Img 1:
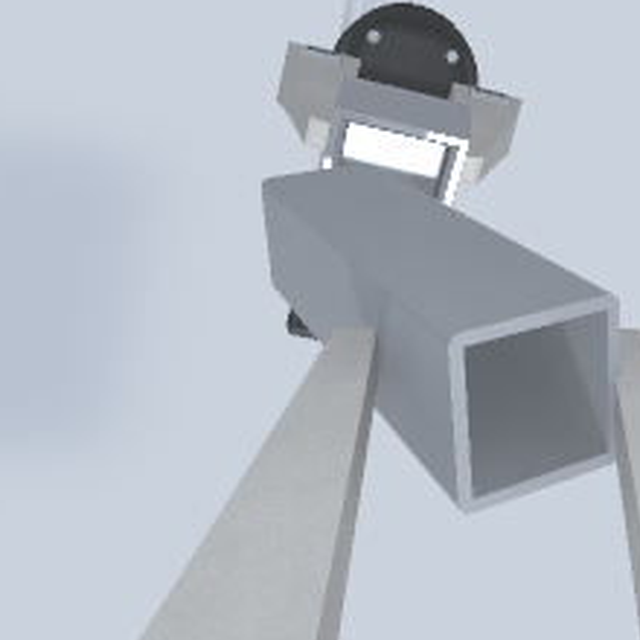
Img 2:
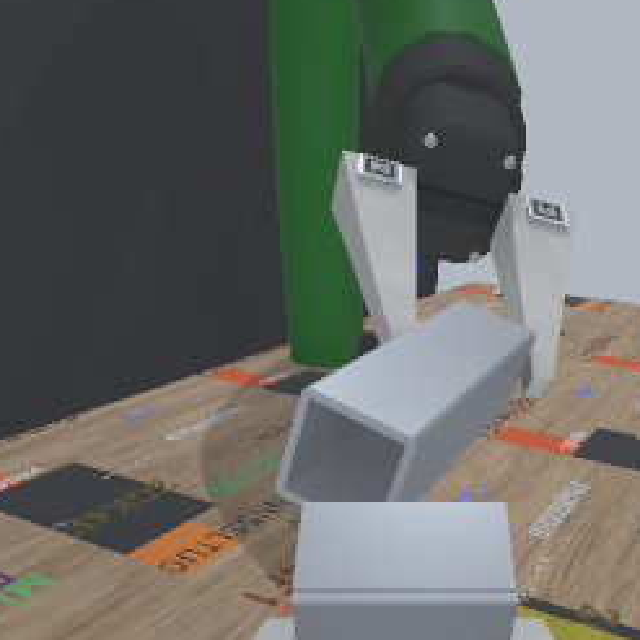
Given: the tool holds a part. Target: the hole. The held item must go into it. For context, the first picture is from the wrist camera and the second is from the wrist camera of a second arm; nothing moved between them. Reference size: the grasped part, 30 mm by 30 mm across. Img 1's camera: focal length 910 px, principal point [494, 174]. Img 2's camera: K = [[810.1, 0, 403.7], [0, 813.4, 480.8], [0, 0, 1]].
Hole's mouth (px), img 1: [388, 183]
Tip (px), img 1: [323, 225]
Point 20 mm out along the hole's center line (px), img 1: [381, 219]
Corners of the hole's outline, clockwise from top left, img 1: [346, 125], [451, 150], [427, 237], [326, 214]
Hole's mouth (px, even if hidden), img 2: [404, 563]
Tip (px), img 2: [342, 467]
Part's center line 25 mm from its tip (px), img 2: [384, 433]
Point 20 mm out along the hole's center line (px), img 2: [404, 493]
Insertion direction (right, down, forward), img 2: [0.00, 0.72, -0.69]
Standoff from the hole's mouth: 27.4 mm
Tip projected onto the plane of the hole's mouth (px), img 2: [335, 561]
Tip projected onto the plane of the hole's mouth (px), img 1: [338, 174]
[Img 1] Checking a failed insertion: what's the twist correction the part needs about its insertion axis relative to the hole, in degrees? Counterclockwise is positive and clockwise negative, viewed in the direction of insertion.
-14.4°
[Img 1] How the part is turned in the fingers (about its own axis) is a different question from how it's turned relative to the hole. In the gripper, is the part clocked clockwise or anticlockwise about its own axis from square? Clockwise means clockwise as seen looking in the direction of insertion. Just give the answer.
Anticlockwise
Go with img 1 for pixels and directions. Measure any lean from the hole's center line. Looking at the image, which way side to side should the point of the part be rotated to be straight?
Right
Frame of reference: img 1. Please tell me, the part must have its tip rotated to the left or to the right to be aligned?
To the right.
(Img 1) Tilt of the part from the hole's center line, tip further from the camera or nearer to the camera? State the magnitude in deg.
Further, 23.1°
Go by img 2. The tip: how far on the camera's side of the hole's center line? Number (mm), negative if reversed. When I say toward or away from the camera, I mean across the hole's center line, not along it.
0.1
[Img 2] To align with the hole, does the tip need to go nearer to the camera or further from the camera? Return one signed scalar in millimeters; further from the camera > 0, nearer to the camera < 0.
0.1
